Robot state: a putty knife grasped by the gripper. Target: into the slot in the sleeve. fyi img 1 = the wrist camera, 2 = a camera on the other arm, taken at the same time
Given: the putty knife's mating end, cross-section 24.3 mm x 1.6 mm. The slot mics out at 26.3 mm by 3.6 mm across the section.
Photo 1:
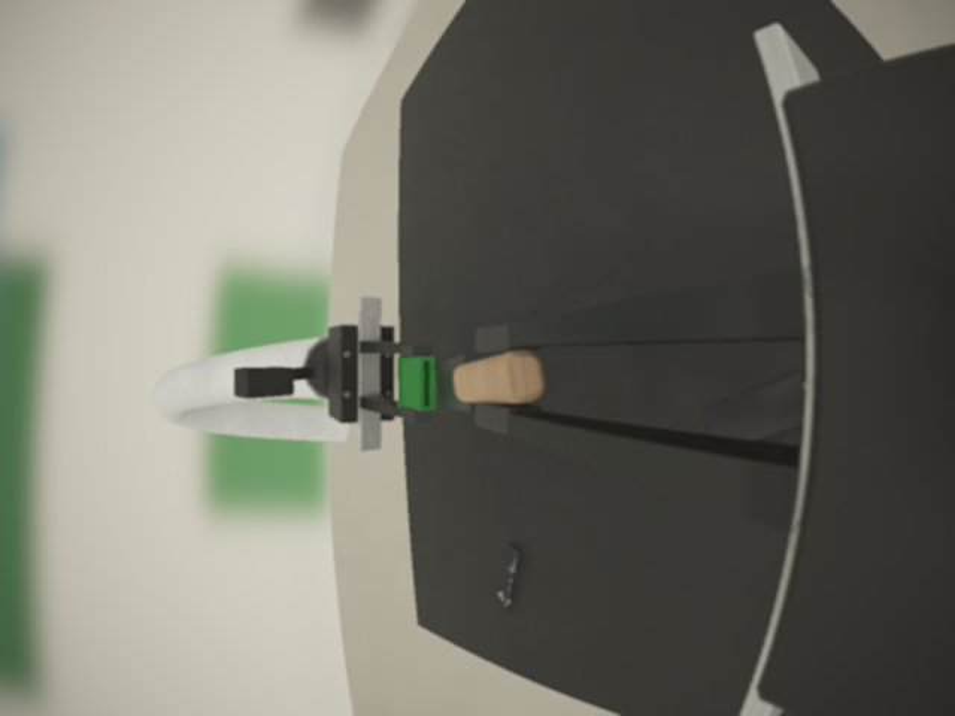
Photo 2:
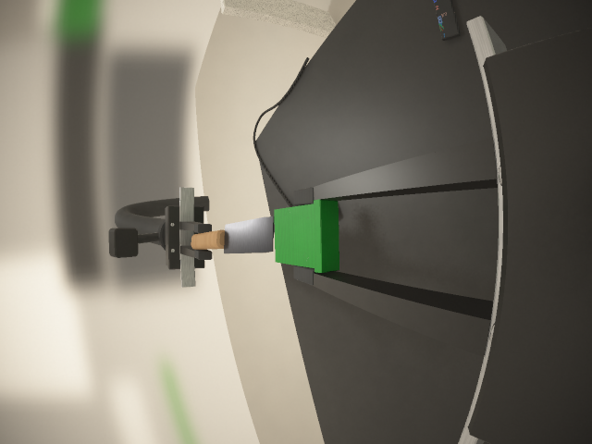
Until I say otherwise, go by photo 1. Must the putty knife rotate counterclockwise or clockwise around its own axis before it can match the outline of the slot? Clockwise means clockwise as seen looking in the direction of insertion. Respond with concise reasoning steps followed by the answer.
Across its leading end, its midline runs from [435, 366] to [440, 406]
Matched to the slot, that would run from [437, 366] to [438, 406]
So it's rolled about 6° counterclockwise
Answer: clockwise
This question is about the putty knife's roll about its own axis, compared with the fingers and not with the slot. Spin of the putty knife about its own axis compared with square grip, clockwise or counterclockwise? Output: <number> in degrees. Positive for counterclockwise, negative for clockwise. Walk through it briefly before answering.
Across its leading end, its midline runs from [435, 366] to [440, 406]
Square in the fingers, that would run from [437, 366] to [438, 406]
So it's rolled about 7° counterclockwise
Answer: 7
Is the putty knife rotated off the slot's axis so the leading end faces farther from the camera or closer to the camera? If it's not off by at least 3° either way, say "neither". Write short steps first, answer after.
If it were straight, the putty knife would be seen about 21° from end-on
It's seen about 12° from end-on
Its rear end leans 21 - 12 = 9° closer to the camera, so its leading end points farther from the camera
Answer: farther
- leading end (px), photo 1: [438, 386]
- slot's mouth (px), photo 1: [427, 383]
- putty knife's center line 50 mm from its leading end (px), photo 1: [460, 383]
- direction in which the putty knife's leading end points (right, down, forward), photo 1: [-0.29, 0.08, 0.95]
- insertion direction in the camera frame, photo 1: [-0.44, 0.02, 0.90]
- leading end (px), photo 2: [273, 233]
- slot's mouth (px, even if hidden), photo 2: [281, 235]
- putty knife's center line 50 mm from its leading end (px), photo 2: [233, 238]
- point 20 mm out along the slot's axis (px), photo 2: [265, 235]
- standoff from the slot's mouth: 12.5 mm
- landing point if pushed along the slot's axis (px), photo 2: [283, 233]
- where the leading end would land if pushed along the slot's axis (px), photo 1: [430, 385]
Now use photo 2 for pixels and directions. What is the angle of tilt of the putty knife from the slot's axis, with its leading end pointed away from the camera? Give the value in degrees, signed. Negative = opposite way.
9
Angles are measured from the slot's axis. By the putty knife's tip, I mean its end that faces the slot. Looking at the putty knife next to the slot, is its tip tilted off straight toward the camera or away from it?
Its tip is tilted off away from the camera.
